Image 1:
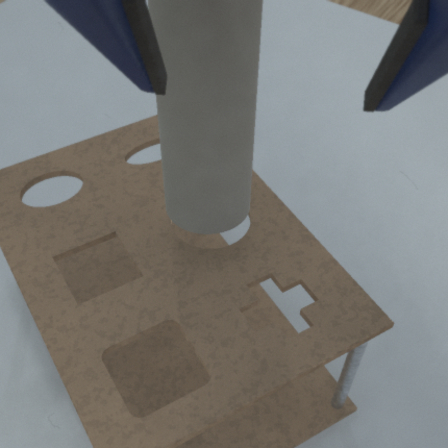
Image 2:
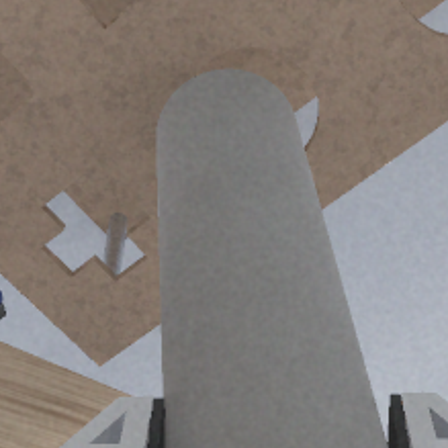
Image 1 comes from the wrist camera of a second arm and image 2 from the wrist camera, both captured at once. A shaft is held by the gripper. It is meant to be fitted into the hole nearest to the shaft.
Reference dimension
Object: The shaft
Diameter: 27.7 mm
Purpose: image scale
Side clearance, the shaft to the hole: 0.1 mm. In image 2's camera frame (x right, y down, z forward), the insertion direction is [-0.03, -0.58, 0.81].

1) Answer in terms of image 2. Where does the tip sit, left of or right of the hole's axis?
Left
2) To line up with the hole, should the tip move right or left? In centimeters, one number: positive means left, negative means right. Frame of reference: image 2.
-0.5
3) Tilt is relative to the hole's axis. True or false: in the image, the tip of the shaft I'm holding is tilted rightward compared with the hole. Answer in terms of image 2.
False
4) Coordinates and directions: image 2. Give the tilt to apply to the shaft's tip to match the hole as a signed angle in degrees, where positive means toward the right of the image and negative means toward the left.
+3°
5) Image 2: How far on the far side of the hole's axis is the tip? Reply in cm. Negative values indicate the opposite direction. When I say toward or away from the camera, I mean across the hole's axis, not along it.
0.0
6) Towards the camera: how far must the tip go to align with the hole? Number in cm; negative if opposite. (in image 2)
0.0
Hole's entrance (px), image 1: (210, 218)
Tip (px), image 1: (207, 209)
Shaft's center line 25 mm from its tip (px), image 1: (207, 146)
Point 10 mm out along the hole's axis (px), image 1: (210, 197)
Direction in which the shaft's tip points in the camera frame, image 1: [-0.01, 0.65, 0.76]
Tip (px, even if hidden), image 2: (226, 133)
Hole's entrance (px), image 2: (250, 115)
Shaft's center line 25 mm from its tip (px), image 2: (235, 189)
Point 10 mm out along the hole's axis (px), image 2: (252, 134)
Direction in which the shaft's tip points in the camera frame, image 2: [-0.08, -0.58, 0.81]
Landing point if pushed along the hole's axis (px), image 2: (226, 115)
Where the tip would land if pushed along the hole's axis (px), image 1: (208, 228)
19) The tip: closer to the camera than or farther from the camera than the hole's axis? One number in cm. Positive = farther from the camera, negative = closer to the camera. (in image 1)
-0.5
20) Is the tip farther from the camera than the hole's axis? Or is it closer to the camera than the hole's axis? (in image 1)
Closer
